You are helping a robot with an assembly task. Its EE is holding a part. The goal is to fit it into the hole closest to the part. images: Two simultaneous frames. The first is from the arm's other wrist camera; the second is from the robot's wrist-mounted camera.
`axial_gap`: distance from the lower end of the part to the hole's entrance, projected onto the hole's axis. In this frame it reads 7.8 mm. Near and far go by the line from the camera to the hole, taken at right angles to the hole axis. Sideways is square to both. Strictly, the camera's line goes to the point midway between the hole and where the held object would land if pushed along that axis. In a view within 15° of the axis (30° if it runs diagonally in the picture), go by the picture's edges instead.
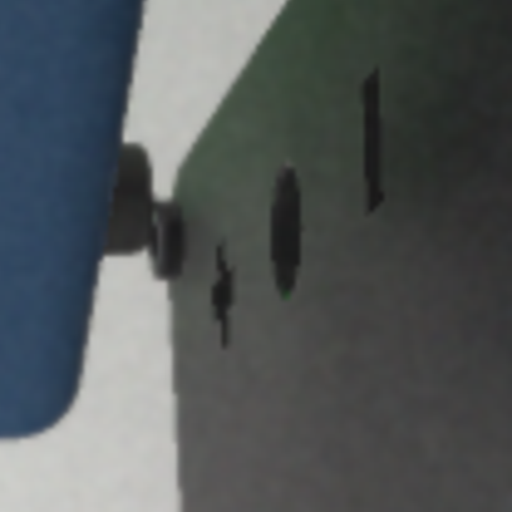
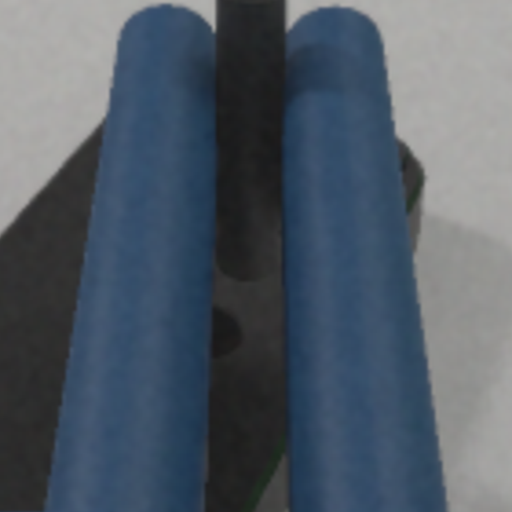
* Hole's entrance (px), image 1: (285, 231)
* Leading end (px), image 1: (146, 198)
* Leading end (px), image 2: (247, 263)
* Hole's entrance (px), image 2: (206, 331)
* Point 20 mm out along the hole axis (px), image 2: (205, 173)
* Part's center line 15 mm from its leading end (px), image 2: (249, 139)
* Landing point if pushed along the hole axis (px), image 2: (246, 320)
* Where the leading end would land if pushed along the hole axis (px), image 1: (271, 189)

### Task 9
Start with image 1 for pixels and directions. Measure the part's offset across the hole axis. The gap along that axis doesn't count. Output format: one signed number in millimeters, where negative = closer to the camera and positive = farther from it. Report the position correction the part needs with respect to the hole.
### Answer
-3.6

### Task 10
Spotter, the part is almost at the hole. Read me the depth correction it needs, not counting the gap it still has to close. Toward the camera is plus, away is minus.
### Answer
+3.6 mm

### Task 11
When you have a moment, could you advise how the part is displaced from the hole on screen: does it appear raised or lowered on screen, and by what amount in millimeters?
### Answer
Raised, 2.4 mm

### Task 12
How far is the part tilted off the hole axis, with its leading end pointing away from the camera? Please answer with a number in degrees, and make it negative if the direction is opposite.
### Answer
0.0
